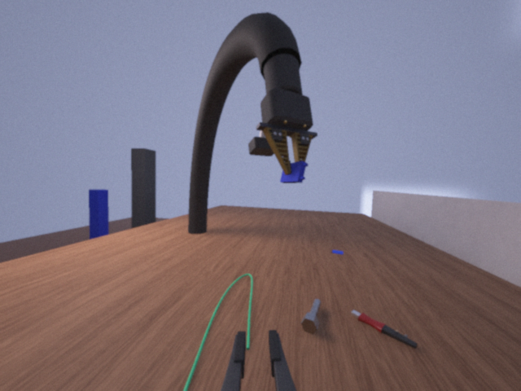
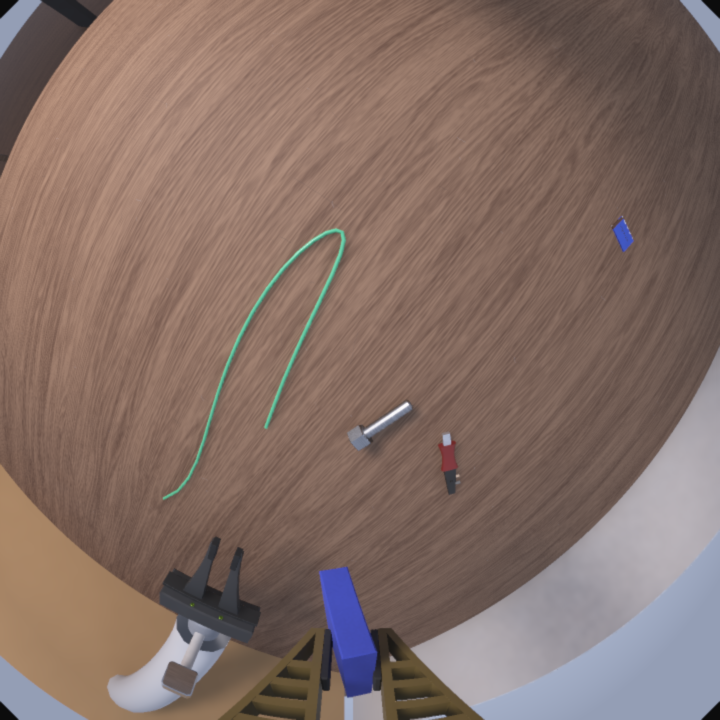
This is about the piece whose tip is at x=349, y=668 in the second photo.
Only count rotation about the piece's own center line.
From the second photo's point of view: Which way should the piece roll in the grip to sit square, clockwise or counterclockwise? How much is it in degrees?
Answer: Clockwise, 14°

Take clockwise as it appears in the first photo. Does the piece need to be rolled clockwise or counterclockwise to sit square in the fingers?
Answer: Counterclockwise
